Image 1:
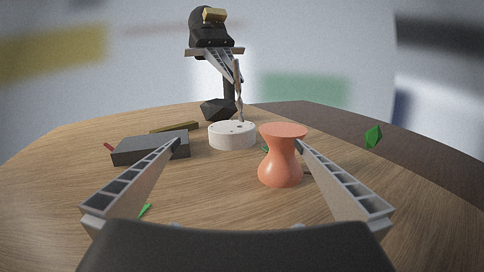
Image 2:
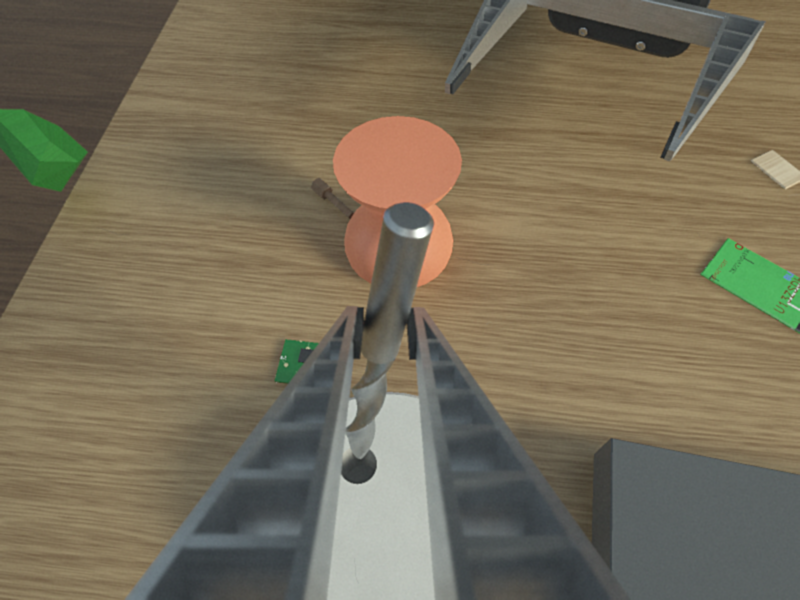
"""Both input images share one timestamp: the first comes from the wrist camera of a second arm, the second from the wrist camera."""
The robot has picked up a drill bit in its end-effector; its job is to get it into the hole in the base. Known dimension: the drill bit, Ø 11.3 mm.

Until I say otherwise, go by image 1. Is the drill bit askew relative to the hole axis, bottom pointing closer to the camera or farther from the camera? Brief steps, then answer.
If it were straight, the drill bit would be seen about 75° from end-on
It's seen about 62° from end-on
Its upper end leans 75 - 62 = 13° closer to the camera, so its bottom points farther from the camera
Answer: farther
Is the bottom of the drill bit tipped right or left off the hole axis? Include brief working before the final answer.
Bottom at (241,121)
50 mm back along its center line: (238,95)
If it were straight, that would be at (241,93)
The difference has a component of 2.1 px left
At about 0.58 px/mm, that's 2.1 / 0.58 = 3.6 mm
Its upper end leans asin(3.6 / 50) = 4° that way, so its bottom points right
Answer: right
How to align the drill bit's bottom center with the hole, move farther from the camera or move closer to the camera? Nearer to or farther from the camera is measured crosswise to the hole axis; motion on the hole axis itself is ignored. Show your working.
Image 1: bottom at (241,121), hole at (240,126)
Image 2: bottom at (356,445), hole at (358,464)
Let g be the gap along the axis, d the offset away from image 1's camera, and s the offset to the right in image 1
s ≈ 2.1 mm
In image 1 it looks 9.4 mm out along the axis: 0.96 g + 0.29 d = 9.4
In image 2 it looks 6.9 mm out along the axis: 0.27 g - 0.66 d + 0.7 s = 6.9
Solving: g = 10.9 mm, d = -3.8 mm
Answer: farther
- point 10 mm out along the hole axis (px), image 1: (240,121)
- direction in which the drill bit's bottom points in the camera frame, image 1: [0.09, 0.84, 0.53]
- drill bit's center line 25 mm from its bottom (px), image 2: (364,412)
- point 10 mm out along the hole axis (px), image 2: (356,457)
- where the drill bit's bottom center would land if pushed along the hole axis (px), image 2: (358,453)
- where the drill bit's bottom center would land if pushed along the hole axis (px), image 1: (241,127)
